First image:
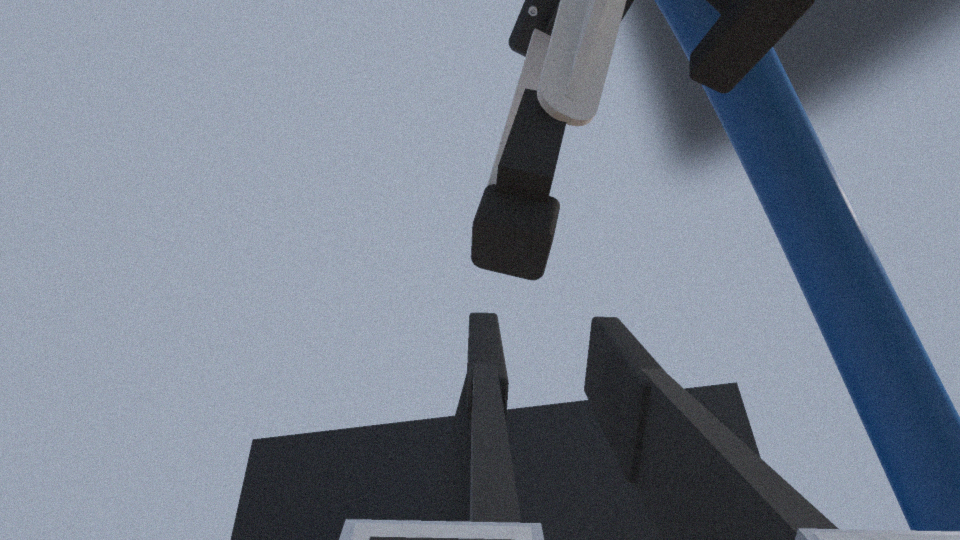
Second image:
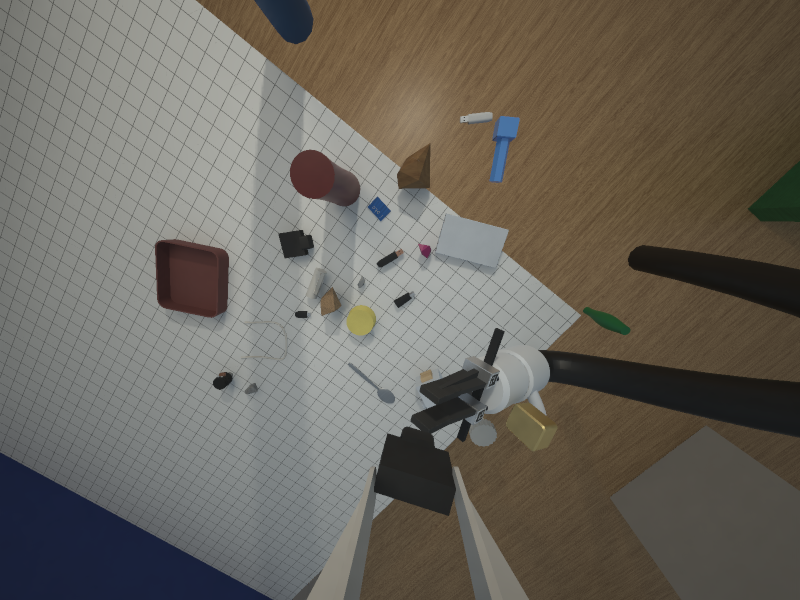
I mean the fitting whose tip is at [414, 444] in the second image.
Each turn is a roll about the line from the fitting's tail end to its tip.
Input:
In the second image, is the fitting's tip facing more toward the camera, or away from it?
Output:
Away
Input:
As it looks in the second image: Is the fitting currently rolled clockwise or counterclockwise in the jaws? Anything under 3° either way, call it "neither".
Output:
Clockwise
